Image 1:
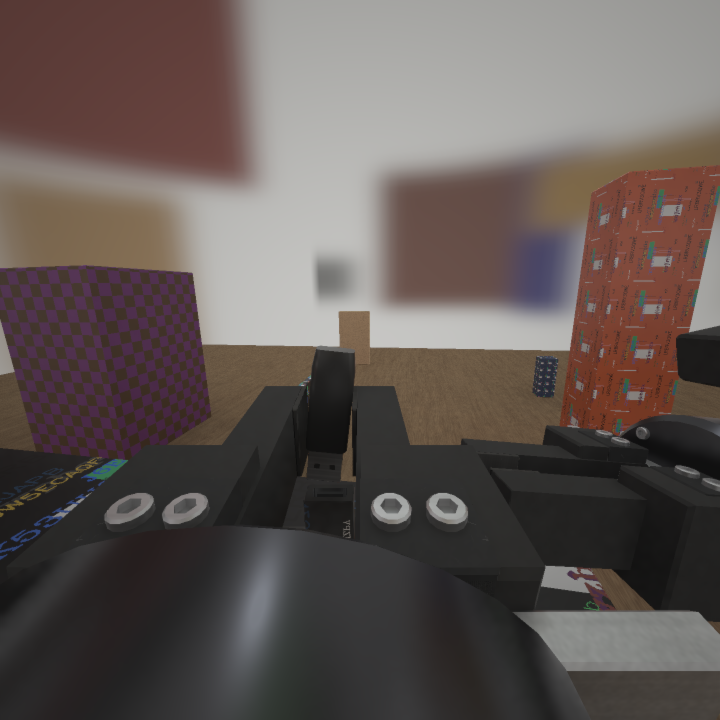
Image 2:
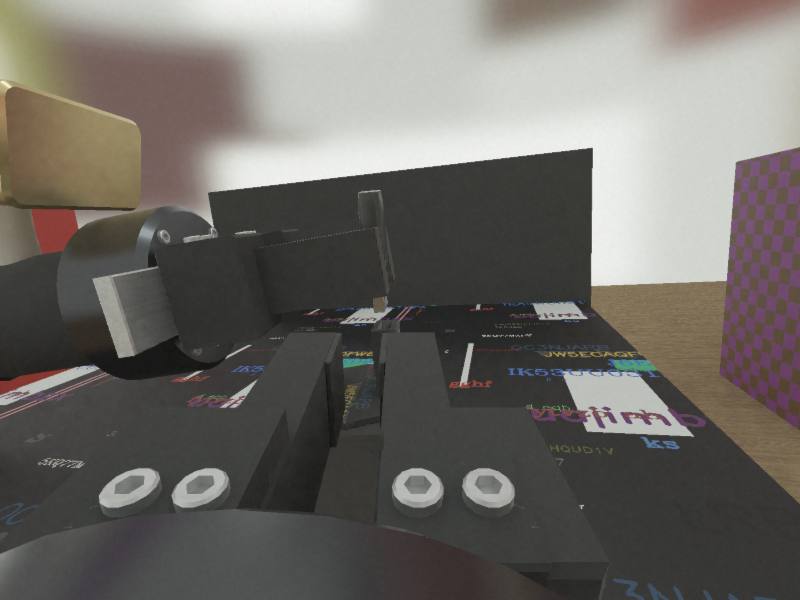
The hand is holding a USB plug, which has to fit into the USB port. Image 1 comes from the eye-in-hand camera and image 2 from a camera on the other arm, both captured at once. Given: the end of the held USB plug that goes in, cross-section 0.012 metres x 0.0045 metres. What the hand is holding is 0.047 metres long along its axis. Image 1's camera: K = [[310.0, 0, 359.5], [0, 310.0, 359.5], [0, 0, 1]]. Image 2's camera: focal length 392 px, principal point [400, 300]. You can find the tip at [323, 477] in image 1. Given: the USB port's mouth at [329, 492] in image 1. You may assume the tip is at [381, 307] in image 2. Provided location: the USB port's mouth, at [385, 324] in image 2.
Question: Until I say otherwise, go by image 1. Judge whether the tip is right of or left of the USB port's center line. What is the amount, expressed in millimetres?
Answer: 1.8 mm left
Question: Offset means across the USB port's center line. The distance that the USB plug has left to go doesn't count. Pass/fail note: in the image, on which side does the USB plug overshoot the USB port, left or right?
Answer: Left
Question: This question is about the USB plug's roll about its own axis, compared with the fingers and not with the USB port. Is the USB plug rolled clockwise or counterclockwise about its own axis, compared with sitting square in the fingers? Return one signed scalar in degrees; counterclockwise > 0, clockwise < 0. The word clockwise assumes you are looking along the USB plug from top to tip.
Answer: 0
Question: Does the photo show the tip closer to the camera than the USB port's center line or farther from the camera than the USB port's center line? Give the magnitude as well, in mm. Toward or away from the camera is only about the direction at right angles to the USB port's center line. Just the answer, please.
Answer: 1.1 mm closer
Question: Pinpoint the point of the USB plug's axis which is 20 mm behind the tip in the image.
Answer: [328, 425]
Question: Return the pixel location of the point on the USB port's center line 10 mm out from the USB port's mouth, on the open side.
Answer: [328, 467]
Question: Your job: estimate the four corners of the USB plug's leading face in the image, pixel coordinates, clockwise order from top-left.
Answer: [308, 472], [341, 475], [340, 482], [306, 479]
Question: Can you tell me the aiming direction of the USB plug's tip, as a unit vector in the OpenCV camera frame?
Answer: [-0.11, 0.97, 0.21]
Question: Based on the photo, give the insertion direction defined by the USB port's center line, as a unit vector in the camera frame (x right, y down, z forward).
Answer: [0.02, 0.97, 0.22]
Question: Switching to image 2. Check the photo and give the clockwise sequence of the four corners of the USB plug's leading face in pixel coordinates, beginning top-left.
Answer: [377, 303], [387, 302], [385, 312], [374, 313]
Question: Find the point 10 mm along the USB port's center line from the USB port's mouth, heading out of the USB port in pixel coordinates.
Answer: [383, 301]
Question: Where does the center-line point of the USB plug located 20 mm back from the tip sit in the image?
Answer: [376, 260]
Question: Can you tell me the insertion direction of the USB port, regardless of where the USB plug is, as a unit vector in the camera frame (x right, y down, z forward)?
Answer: [0.08, 0.98, 0.19]
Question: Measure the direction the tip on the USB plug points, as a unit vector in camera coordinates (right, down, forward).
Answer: [0.08, 0.95, 0.31]
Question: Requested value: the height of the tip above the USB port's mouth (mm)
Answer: 7.0
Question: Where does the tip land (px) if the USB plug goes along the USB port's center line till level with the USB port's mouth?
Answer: [382, 324]
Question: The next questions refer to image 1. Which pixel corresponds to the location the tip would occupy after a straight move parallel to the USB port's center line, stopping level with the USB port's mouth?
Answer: [324, 494]
